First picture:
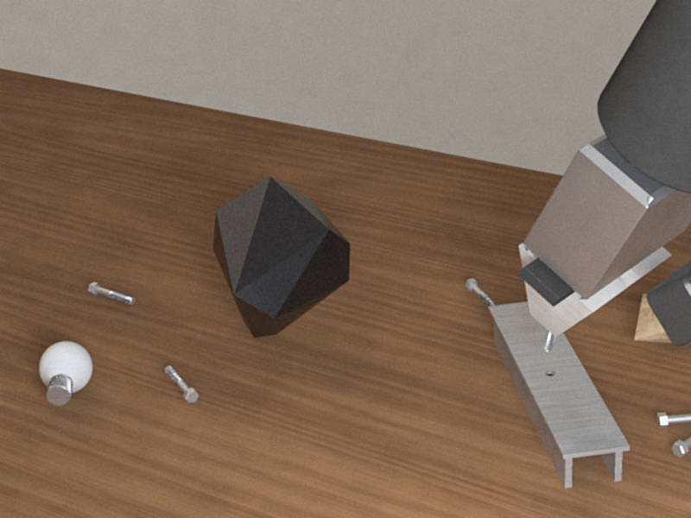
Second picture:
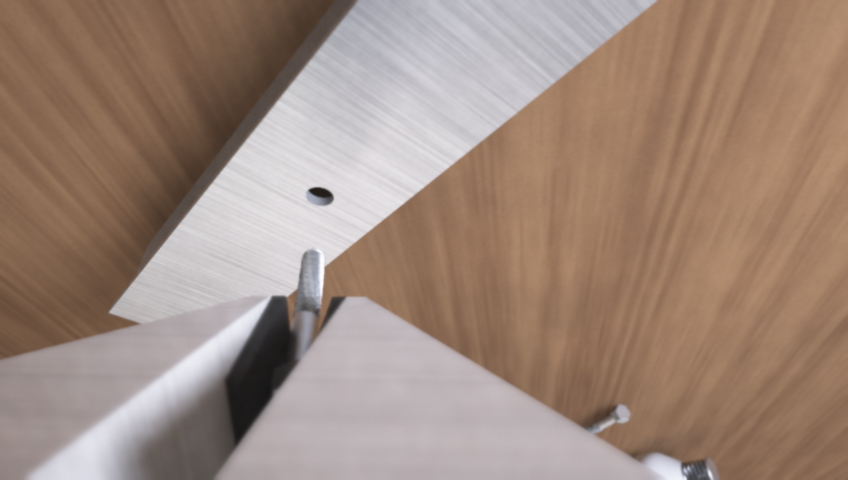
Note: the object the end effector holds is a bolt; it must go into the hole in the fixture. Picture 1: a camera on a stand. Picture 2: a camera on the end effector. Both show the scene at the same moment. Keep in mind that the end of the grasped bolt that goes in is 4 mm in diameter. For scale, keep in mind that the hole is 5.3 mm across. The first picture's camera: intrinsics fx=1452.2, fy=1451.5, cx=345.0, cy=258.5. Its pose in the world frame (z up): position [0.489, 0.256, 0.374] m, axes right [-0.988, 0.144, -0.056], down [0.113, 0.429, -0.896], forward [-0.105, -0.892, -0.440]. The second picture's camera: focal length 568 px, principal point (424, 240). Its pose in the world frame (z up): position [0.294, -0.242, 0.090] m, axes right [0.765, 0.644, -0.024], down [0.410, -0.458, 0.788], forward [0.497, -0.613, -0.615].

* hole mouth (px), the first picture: (550, 373)
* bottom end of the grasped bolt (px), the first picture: (547, 348)
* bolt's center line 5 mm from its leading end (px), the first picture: (549, 341)
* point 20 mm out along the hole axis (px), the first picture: (550, 335)
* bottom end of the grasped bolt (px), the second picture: (313, 257)
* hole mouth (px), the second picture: (319, 196)
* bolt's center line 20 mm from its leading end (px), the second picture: (303, 335)
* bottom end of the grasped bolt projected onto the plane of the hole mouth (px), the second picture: (323, 201)
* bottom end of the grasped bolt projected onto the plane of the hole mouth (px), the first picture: (547, 372)
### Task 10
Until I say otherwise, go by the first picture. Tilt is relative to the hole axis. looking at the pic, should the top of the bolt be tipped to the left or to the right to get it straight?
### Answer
left
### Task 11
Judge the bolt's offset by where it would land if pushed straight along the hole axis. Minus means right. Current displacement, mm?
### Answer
1.4 mm
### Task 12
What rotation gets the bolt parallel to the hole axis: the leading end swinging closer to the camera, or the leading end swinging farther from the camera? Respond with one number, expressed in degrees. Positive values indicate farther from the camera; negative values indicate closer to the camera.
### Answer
-17
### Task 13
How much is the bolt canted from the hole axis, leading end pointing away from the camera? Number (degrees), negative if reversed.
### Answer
+17
